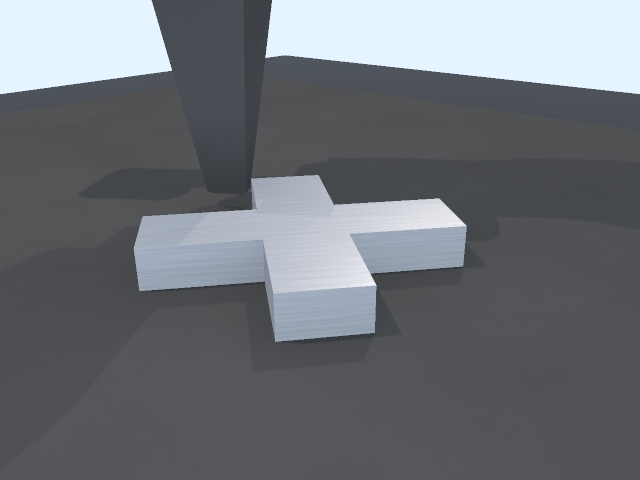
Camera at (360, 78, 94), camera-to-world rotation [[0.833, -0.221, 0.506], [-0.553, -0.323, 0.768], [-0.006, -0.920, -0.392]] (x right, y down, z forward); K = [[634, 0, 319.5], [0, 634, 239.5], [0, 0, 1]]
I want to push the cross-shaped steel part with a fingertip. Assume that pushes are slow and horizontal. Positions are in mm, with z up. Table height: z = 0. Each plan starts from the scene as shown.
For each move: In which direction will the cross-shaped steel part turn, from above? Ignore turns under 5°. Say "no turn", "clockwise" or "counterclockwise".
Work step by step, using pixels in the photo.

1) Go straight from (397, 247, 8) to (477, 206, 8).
Center of mass: (301, 241)
Path: (103, 295) to (410, 279)
Looking along the push, its line passes 33 mm right of the center of mass.
Pushing on the right turns it counterclockwise.
Answer: counterclockwise

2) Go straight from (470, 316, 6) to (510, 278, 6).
Center of mass: (301, 241)
Path: (229, 192) to (354, 198)
Looking along the push, its line passes 52 mm left of the center of mass.
Pushing on the left turns it clockwise.
Answer: clockwise

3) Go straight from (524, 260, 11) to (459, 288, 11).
Center of mass: (301, 241)
Path: (408, 192) to (234, 204)
Looking along the push, its line passes 33 mm right of the center of mass.
Pushing on the right turns it counterclockwise.
Answer: counterclockwise

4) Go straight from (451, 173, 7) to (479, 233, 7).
Center of mass: (301, 241)
Path: (419, 359) to (360, 249)
Looking along the push, its line passes 19 mm right of the center of mass.
Pushing on the right turns it counterclockwise.
Answer: counterclockwise

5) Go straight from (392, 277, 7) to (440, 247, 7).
Center of mass: (301, 241)
Path: (62, 265) to (235, 262)
Looking along the push, its line passes 15 mm right of the center of mass.
Pushing on the right turns it counterclockwise.
Answer: counterclockwise

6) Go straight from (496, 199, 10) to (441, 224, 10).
Center of mass: (301, 241)
Path: (473, 265) to (275, 281)
Looking along the push, its line passes 33 mm left of the center of mass.
Pushing on the left turns it clockwise.
Answer: clockwise
